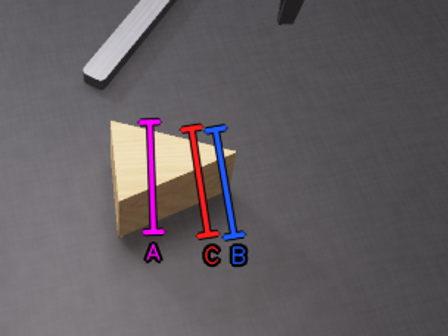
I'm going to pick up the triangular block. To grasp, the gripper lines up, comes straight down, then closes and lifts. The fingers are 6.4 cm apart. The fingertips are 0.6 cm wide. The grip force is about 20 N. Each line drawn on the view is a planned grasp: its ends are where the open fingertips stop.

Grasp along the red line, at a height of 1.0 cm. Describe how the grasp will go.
It's held firmly, and lifts cleanly.
